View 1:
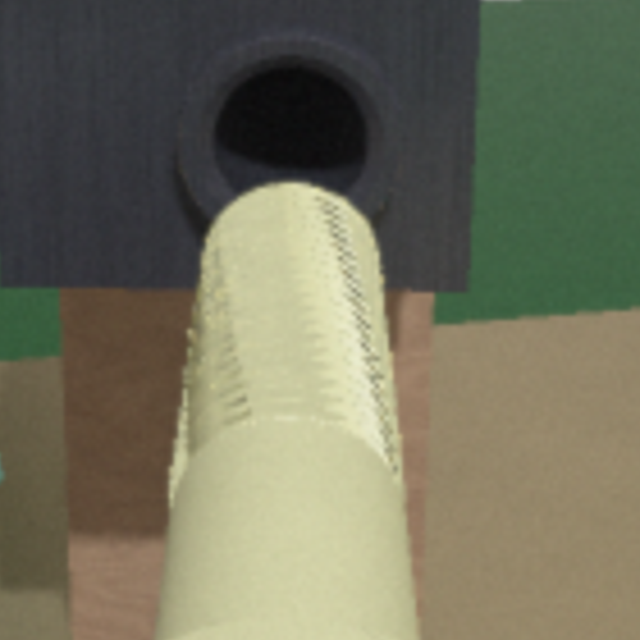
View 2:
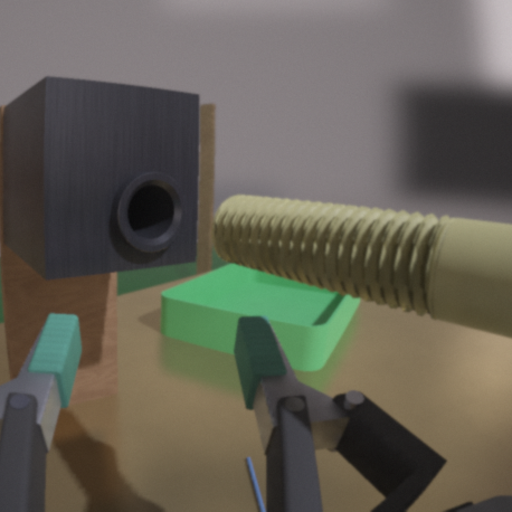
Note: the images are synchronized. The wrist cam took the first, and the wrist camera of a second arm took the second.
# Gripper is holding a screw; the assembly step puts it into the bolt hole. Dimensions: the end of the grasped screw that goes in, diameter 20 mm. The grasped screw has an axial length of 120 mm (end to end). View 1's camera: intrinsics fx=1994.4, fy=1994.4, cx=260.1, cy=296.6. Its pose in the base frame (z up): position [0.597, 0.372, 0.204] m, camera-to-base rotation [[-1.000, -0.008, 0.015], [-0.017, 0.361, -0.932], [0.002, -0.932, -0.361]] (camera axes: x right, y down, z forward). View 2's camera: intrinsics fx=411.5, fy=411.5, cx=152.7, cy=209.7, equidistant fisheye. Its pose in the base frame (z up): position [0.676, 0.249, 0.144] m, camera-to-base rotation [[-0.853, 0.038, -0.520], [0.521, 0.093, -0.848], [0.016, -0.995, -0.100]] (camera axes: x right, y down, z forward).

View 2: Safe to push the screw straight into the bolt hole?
Yes. It's lined up and straight, so guide it straight in.
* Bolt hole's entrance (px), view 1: (290, 146)
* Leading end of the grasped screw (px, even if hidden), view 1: (289, 264)
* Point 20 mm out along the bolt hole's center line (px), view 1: (290, 194)
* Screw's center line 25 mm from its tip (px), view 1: (288, 351)
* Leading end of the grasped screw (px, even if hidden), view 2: (236, 229)
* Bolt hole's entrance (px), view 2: (154, 212)
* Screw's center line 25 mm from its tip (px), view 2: (306, 242)
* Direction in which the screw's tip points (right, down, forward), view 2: [-0.52, -0.09, 0.85]
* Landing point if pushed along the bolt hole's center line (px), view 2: (154, 213)
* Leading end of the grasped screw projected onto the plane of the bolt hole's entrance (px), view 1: (290, 148)
